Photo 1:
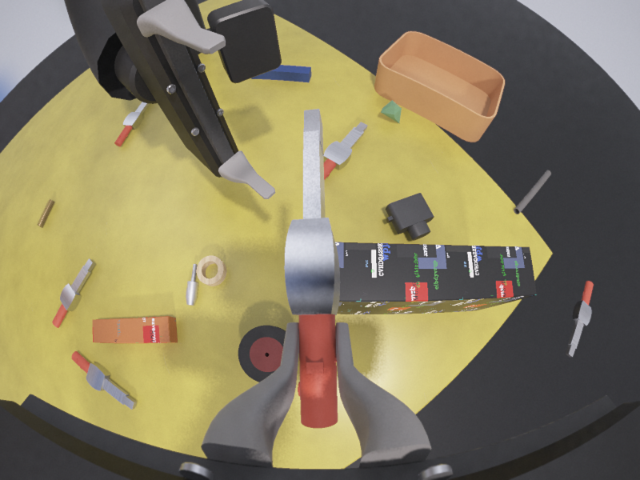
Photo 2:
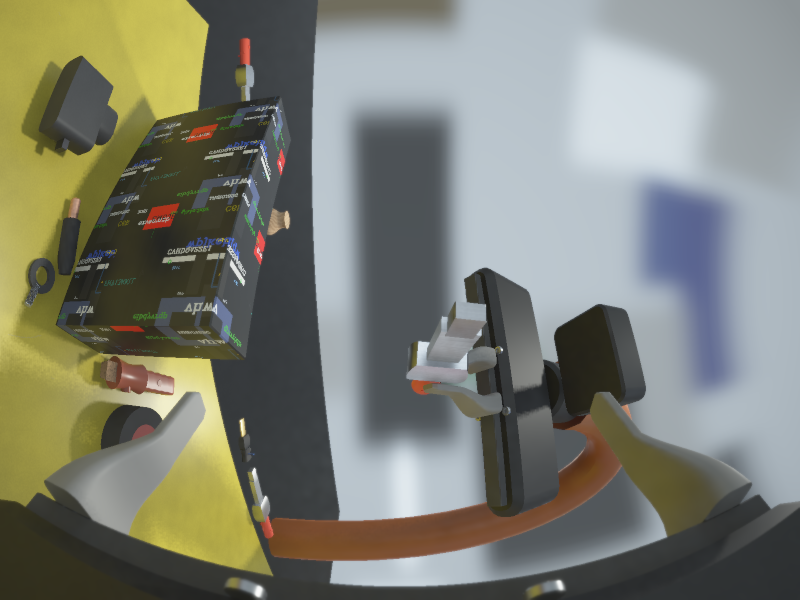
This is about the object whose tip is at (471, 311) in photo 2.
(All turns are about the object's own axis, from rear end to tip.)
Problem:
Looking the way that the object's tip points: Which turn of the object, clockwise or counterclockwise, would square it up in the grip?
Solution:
clockwise
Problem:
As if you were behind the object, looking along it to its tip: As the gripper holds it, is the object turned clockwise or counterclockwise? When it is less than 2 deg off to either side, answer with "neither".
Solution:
counterclockwise
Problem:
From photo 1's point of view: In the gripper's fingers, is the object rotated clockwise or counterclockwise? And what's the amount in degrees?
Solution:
counterclockwise, 7 deg
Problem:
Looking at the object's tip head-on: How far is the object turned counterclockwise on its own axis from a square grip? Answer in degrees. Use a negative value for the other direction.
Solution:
-7
